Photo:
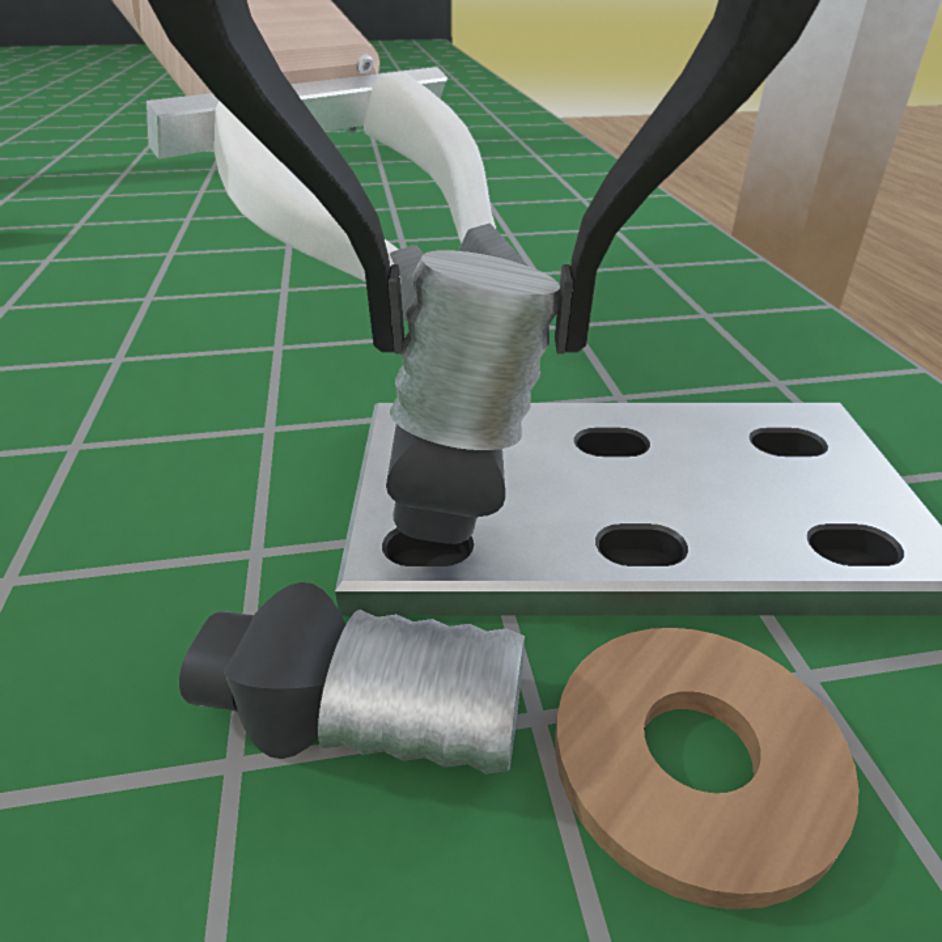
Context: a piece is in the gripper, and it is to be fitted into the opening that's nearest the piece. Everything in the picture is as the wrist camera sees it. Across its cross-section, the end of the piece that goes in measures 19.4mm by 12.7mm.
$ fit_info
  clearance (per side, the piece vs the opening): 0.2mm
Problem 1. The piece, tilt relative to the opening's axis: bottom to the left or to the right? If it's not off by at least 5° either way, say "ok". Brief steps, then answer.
Bottom at (433, 524)
50 mm back along its center line: (477, 330)
If it were straight, that would be at (424, 327)
The difference has a component of 52.9 px to the right
At about 5.14 px/mm, that's 52.9 / 5.14 = 10.3 mm
Its top leans asin(10.3 / 50) = 12° that way, so its bottom points to the left
Answer: Left
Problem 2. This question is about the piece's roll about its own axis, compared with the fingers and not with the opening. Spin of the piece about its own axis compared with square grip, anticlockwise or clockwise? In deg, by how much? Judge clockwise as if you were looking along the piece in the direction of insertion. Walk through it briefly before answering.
Across its bottom, its midline runs from (394, 518) to (471, 530)
Square in the fingers, that would run from (394, 518) to (471, 530)
So it's rolled about 0°
Answer: 0°
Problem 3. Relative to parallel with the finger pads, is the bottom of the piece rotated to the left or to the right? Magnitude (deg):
12° left
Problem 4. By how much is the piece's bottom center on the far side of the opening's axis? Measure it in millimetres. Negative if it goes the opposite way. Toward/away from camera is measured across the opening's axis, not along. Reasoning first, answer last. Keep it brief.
Bottom at (433, 524), opening at (428, 544)
Gap along the axis ≈ 4.4 mm
Pushed straight in, it lands at (433, 538)
Its miss has a component of 5.5 px further from the camera
Scale that way ≈ 2.83 px/mm
Offset = 5.5 / 2.83 = 1.9 mm
Answer: 1.9
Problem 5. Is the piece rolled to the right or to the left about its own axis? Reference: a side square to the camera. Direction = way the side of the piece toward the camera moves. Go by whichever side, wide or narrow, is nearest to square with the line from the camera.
Right
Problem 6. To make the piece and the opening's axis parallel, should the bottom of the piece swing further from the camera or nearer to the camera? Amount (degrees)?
0°
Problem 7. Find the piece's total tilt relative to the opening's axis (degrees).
12
